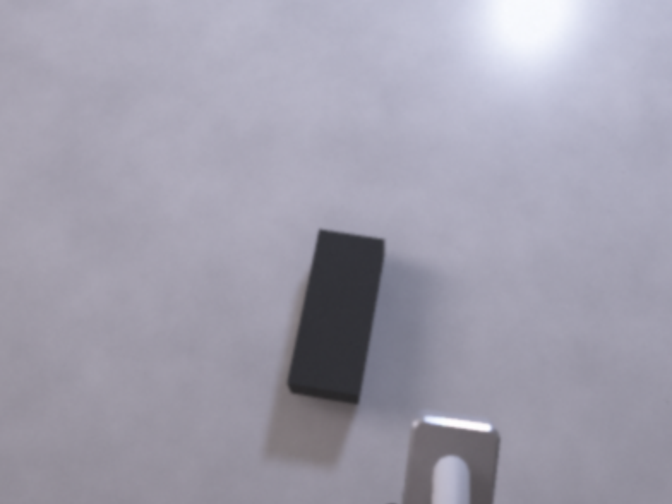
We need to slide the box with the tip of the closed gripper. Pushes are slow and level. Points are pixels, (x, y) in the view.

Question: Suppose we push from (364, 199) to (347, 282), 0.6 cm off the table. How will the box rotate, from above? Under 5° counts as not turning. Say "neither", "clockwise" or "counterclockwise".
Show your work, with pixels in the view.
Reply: In the view, it goes mostly down.
The center of mass is at (338, 315). Projected to the push's height, it's at (339, 319).
The push's line passes through the center of mass.
Pushing down, through the center of mass, slides it with almost no turn.
Answer: neither
